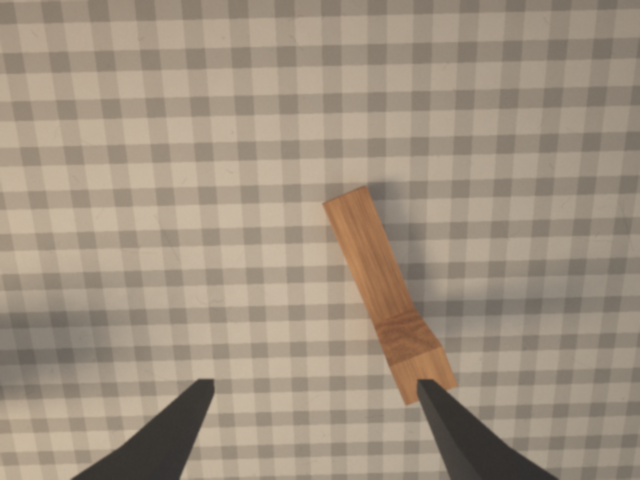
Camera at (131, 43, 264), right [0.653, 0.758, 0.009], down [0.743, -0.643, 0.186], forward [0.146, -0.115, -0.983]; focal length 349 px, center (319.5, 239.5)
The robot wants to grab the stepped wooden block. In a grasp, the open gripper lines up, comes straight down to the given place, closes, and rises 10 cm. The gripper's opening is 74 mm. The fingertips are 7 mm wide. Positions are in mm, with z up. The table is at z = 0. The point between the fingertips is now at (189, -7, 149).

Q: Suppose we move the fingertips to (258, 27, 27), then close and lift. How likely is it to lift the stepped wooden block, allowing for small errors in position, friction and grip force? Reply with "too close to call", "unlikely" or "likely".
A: likely

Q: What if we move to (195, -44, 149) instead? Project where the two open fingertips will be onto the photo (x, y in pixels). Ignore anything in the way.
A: (156, 454) and (351, 453)

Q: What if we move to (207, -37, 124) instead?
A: (210, 420) and (373, 420)
